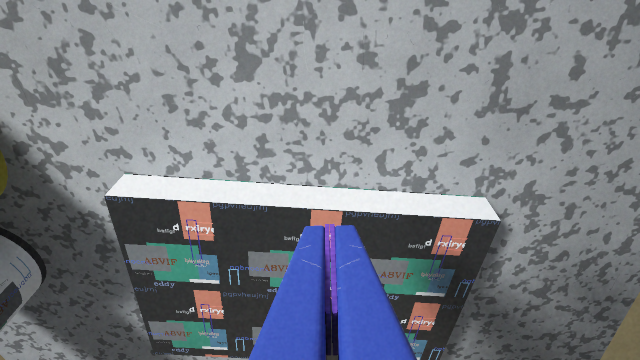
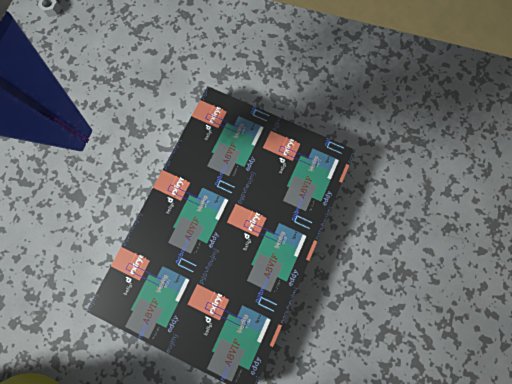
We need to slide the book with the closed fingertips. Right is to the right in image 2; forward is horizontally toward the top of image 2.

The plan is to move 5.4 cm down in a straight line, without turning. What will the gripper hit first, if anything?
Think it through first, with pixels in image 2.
Path of the gripper's tip: [76, 137] to [116, 161]
Height above the table: 8.5 cm to 3.1 cm
Nothing is in the way.
Answer: Nothing
